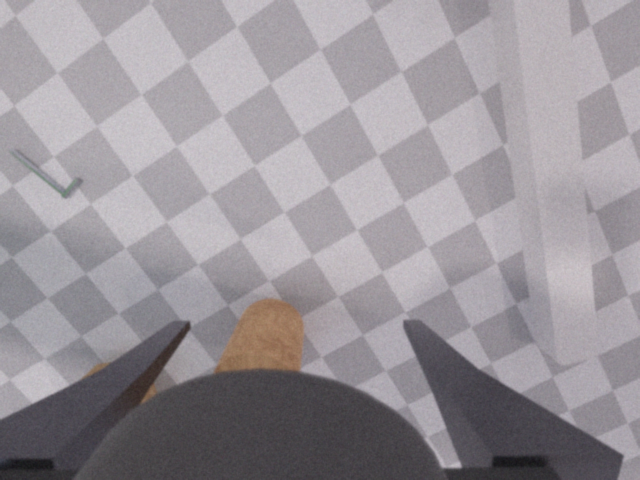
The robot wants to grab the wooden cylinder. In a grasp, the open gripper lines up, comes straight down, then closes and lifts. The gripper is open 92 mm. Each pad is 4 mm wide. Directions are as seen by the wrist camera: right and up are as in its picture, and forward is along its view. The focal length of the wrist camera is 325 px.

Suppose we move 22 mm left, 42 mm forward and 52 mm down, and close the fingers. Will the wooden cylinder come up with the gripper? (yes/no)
no

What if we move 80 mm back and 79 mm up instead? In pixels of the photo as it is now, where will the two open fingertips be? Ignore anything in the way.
(22, 14) and (510, 13)

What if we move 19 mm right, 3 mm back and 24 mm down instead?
(232, 381) and (448, 379)

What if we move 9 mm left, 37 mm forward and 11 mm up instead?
(200, 287) and (369, 286)

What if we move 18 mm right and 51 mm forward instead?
(255, 301) and (411, 300)

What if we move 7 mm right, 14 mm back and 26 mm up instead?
(192, 266) and (429, 265)

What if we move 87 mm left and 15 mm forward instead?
(21, 315) and (213, 315)

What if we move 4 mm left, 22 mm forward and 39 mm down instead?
(200, 389) and (383, 388)

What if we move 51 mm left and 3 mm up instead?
(73, 317) and (286, 316)
